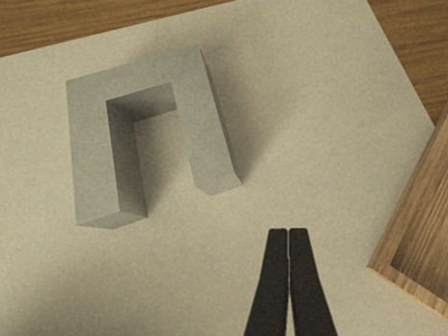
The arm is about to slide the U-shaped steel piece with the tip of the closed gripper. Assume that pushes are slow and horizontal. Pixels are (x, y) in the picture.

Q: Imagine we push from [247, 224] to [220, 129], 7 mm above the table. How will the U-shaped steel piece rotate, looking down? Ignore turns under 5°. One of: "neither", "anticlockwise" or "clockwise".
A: anticlockwise
